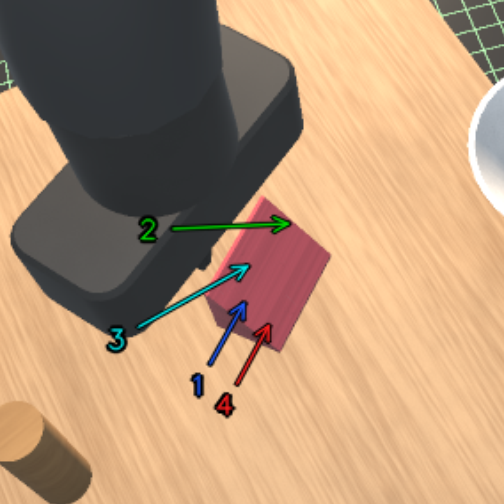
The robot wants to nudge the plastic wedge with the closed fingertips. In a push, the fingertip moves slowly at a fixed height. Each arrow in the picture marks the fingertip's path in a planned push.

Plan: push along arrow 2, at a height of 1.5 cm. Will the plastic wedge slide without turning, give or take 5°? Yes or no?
No
